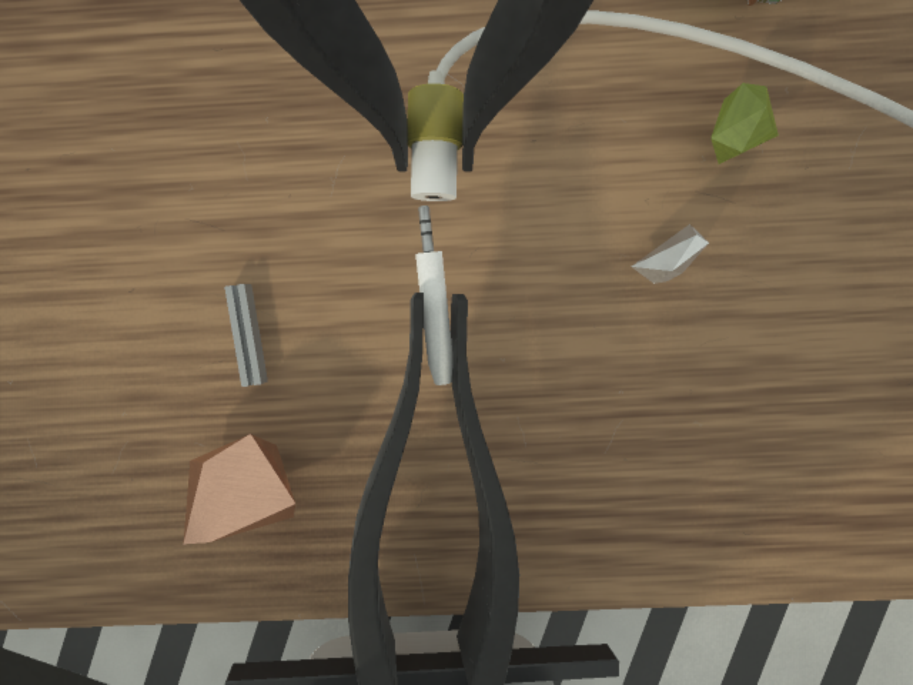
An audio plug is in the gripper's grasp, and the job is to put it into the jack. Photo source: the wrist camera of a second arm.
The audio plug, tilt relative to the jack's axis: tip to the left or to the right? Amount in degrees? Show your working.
Tip at (423, 206)
50 mm back along its center line: (441, 368)
If it were straight, that would be at (419, 370)
The difference has a component of 21.5 px to the right
At about 3.22 px/mm, that's 21.5 / 3.22 = 6.7 mm
Its back end leans asin(6.7 / 50) = 8° that way, so its tip points to the left
So: Left, 8°
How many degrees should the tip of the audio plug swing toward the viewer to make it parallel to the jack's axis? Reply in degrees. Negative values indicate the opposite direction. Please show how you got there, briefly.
If it were straight, the audio plug would be seen about 80° from end-on
It's seen about 84° from end-on
Its back end leans 84 - 80 = 4° away from the viewer, so its tip points toward the viewer
So: -4
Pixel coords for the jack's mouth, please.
(433, 197)
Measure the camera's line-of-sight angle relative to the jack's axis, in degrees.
79°
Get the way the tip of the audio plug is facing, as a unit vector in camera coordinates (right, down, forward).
[-0.11, -0.98, -0.14]
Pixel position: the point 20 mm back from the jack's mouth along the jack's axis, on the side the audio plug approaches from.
(431, 263)
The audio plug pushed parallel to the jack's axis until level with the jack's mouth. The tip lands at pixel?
(423, 195)
